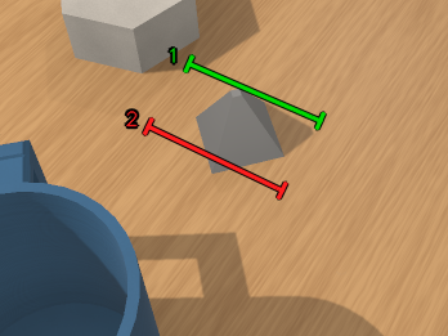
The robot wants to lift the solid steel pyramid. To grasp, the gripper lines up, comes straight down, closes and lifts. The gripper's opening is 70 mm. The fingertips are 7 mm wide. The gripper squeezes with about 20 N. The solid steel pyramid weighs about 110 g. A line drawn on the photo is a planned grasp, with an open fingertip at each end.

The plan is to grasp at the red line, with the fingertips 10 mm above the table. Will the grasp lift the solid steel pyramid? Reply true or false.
false
